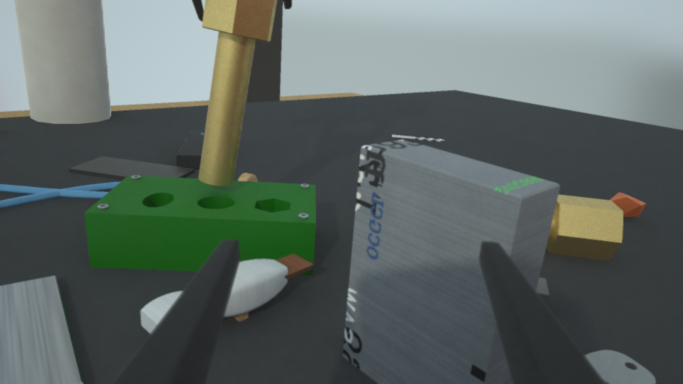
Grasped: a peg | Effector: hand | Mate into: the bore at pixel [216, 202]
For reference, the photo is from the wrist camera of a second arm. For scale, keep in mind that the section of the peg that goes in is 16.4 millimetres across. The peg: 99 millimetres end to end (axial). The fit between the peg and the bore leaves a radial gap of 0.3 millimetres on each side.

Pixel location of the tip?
(215, 180)
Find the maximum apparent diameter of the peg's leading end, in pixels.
35
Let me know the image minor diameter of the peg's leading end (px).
10
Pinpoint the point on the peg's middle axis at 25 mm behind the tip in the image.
(223, 130)
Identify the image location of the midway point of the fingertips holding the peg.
(246, 14)
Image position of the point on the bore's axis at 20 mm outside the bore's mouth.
(215, 160)
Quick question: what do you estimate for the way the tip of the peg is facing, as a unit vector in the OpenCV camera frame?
[-0.21, 0.94, 0.28]
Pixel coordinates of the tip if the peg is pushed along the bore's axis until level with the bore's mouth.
(216, 191)
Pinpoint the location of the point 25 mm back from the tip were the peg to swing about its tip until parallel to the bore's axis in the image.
(215, 129)
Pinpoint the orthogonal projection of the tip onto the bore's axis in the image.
(216, 190)
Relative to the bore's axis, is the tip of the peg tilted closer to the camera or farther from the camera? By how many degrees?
1° closer
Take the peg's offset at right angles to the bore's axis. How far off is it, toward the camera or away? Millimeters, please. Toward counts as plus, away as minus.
-15 mm
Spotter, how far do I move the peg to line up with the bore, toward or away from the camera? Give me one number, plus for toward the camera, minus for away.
+15 mm
